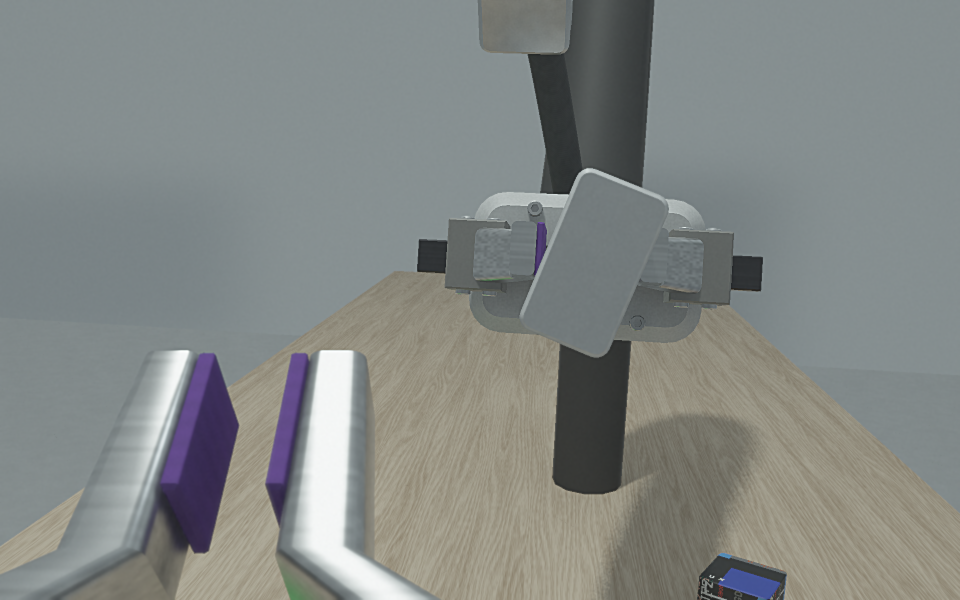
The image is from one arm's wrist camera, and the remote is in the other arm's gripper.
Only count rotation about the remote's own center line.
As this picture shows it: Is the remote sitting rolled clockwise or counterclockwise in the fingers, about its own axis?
Clockwise

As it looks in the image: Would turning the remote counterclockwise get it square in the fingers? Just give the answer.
Yes

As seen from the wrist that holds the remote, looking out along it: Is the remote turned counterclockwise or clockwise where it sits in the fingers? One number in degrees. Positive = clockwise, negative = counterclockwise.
-19

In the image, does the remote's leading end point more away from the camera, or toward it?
Toward

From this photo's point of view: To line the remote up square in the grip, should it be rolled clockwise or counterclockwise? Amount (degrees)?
Counterclockwise, 19°
